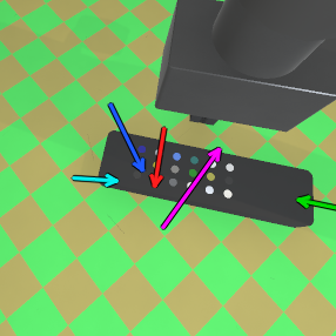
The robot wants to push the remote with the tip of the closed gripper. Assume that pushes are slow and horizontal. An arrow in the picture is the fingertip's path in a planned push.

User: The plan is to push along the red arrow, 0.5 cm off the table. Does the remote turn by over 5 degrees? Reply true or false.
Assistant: true
